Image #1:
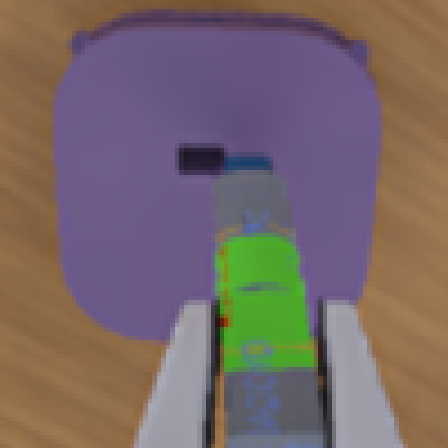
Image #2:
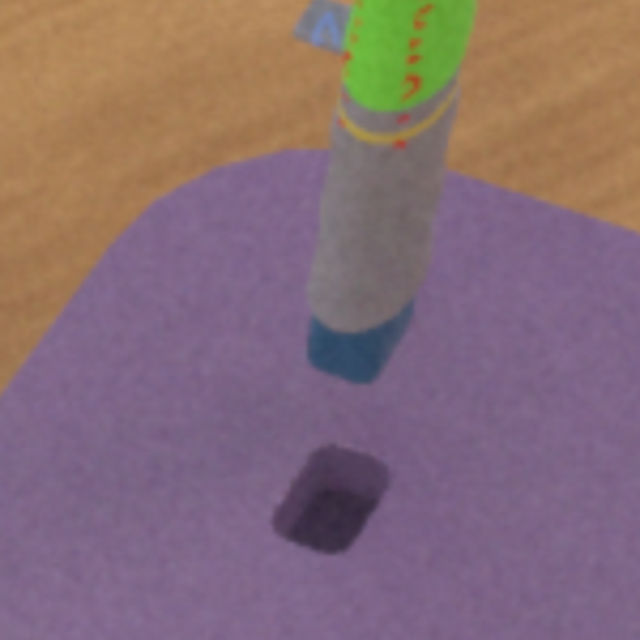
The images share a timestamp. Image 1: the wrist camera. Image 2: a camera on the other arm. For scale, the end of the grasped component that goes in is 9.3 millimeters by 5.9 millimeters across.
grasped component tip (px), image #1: [247, 167]
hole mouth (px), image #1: [201, 160]
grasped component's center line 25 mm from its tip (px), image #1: [255, 239]
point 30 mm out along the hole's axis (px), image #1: [191, 231]
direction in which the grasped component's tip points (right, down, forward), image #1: [-0.07, -0.58, 0.81]
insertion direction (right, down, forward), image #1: [0.00, -0.51, 0.86]
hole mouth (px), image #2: [332, 497]
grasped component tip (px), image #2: [358, 339]
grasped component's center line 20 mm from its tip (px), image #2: [390, 145]
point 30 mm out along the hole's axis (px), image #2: [330, 216]
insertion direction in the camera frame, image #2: [-0.02, 0.72, 0.69]
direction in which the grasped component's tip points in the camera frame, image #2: [-0.14, 0.74, 0.66]
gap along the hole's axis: 7.3 mm
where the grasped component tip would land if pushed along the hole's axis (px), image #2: [358, 402]
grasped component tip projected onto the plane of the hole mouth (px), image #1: [248, 152]
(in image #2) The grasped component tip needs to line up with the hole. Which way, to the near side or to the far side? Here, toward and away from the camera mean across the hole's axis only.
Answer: near side
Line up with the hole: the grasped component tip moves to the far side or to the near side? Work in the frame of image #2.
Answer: near side
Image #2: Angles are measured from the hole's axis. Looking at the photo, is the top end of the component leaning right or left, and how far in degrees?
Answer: Right, 6.5°
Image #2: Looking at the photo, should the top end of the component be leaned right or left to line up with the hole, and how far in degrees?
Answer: Left, 6.5°
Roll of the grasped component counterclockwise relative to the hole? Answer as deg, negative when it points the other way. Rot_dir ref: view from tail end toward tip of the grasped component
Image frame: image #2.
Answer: 2.4
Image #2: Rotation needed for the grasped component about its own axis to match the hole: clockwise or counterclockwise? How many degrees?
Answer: clockwise, 2.4 deg
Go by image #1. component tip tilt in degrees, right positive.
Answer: -4.5
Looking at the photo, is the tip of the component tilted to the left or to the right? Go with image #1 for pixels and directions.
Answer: To the left.
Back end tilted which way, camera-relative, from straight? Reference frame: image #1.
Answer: Away from the camera.
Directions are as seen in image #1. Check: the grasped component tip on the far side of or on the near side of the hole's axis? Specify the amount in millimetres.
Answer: near side, 2.8 mm
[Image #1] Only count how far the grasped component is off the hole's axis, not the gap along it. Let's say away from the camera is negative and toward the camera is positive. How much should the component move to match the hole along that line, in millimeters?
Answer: -2.8 mm
